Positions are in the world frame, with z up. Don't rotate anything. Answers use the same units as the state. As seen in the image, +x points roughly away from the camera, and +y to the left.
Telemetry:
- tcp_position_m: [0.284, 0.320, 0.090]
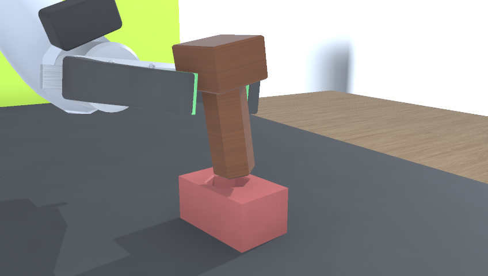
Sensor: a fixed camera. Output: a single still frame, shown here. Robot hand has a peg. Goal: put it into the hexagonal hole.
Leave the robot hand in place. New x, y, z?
[0.284, 0.320, 0.090]
